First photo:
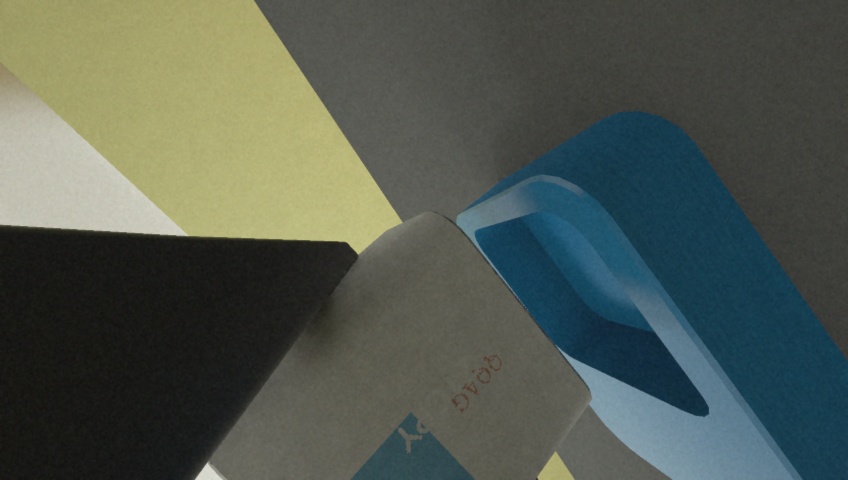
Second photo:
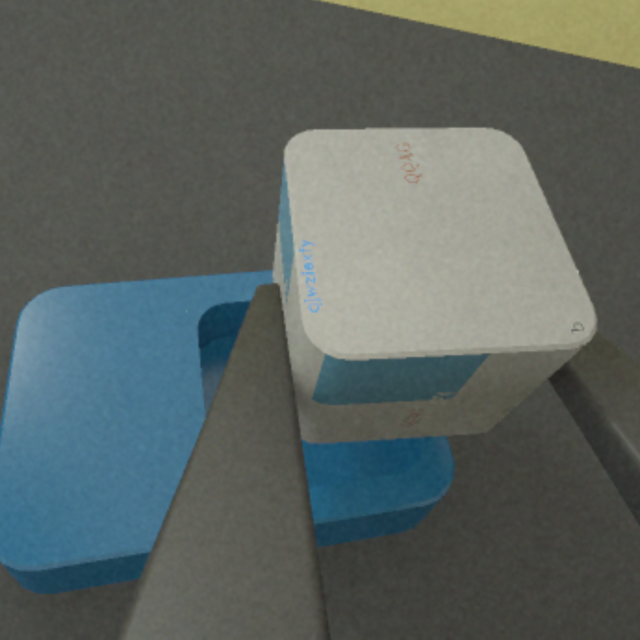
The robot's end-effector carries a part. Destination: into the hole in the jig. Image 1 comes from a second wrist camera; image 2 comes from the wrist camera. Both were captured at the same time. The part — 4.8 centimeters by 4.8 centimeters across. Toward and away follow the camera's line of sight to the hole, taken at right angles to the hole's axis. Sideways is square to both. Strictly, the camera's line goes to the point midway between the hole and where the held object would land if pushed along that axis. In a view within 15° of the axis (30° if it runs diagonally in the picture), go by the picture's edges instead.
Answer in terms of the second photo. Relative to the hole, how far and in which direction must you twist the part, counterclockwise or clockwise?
Twist it 5.3° counterclockwise.
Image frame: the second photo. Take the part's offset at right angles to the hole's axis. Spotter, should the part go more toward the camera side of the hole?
Yes
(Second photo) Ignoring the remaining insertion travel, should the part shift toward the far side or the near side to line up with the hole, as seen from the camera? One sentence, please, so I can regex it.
It should shift toward the near side.
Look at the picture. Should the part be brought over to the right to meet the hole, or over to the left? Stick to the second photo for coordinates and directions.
left
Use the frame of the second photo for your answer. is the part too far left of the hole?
no
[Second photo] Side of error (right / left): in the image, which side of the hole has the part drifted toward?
Right
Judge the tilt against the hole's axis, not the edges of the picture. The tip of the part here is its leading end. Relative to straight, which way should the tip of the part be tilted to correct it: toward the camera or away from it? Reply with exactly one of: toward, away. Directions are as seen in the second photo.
toward
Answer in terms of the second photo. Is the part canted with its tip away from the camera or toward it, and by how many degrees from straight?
Tip away from the camera, 7.5°
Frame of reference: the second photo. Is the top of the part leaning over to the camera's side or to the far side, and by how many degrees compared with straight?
To the camera's side, 7.5 degrees.
